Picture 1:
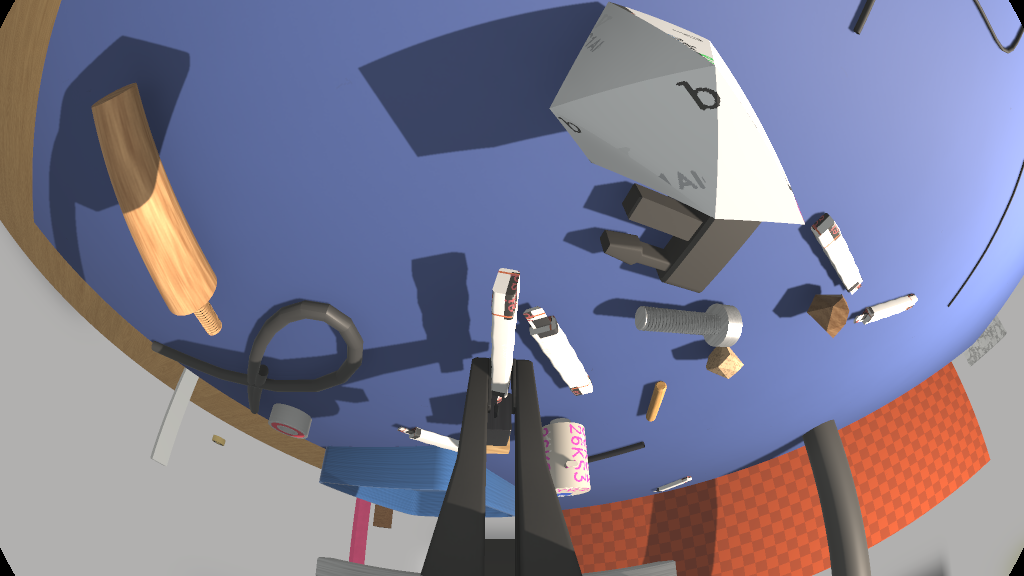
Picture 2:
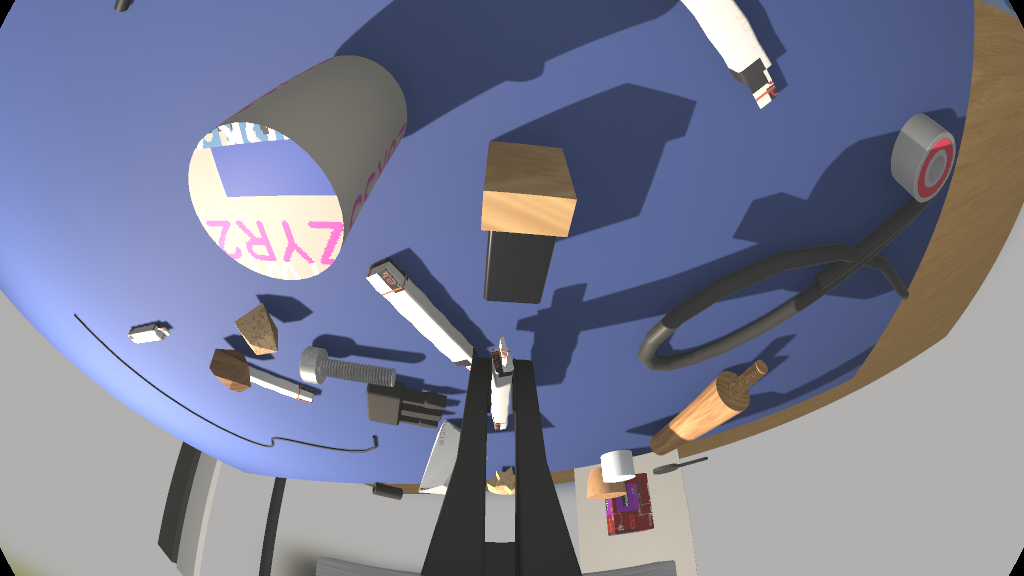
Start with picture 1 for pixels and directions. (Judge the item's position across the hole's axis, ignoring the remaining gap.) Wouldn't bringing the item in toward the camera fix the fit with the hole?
No
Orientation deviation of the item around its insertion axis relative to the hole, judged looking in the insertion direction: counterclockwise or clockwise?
clockwise
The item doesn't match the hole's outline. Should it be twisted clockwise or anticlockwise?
anticlockwise
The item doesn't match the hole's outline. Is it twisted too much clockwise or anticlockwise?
clockwise
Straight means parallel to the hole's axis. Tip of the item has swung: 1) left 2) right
2
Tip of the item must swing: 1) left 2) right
1
